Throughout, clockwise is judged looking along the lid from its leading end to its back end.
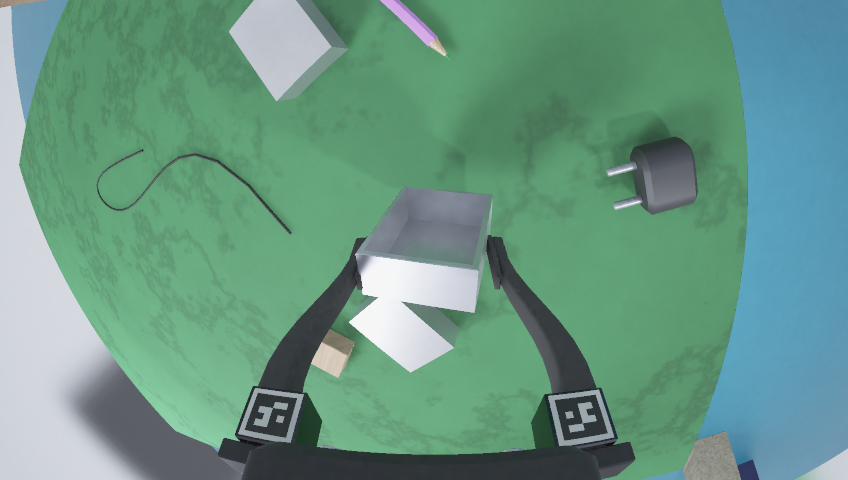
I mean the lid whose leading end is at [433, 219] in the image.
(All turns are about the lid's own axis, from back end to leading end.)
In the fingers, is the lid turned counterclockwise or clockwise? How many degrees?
Clockwise, 13 degrees

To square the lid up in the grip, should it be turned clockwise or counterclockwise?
Counterclockwise

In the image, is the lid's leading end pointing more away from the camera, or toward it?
Toward
